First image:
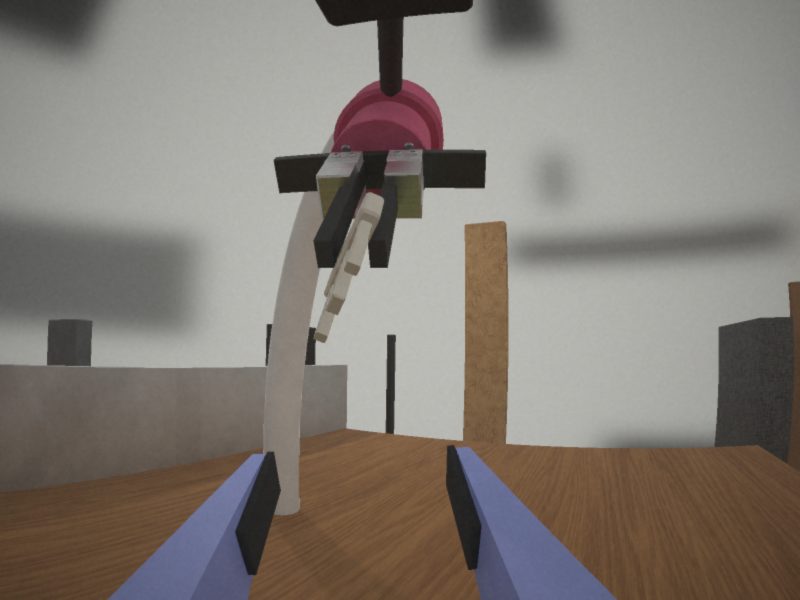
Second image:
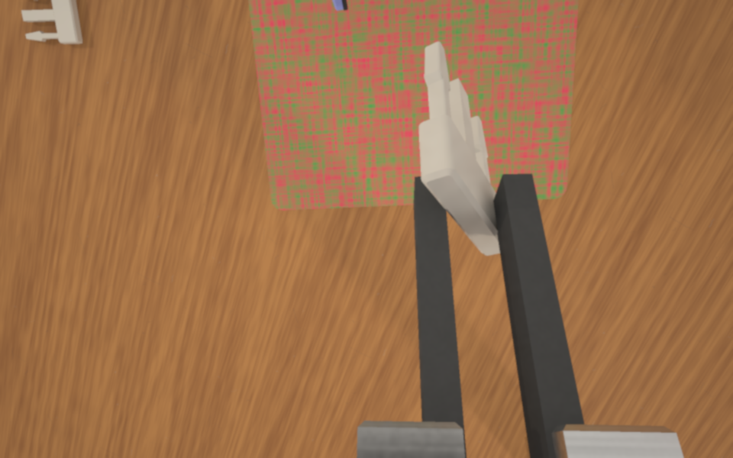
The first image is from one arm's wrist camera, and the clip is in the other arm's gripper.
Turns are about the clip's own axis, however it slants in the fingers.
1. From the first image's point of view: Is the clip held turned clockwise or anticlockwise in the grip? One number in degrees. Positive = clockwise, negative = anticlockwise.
27

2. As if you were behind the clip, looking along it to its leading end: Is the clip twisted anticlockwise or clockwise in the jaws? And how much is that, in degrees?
27 degrees anticlockwise

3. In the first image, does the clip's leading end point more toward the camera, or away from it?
Toward

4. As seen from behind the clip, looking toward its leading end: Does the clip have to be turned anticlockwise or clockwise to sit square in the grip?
Clockwise
